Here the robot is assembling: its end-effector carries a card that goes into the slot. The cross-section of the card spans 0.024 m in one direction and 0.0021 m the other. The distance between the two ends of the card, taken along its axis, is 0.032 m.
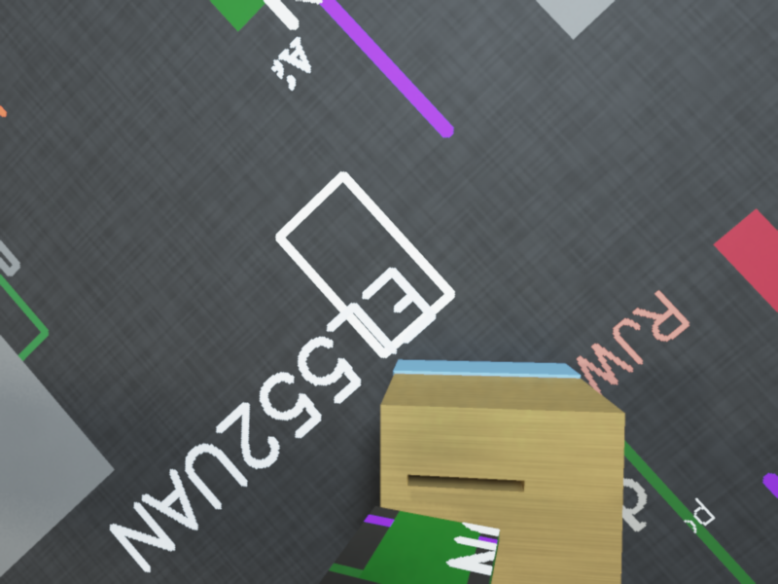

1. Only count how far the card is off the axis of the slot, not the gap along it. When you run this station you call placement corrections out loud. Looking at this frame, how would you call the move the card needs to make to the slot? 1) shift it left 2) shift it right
2
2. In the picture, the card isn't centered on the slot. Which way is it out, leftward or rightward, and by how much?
Leftward, 6.3 mm
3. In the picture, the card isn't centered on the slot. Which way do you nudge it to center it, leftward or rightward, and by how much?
Rightward, 6.3 mm
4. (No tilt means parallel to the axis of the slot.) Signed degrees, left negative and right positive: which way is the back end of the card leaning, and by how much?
-13.2°
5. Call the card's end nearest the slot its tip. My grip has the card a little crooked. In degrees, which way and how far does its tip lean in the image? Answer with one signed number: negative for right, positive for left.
-13.2°
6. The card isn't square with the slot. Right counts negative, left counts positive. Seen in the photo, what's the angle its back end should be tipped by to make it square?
-13.2°
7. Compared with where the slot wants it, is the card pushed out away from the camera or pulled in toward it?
Pushed out
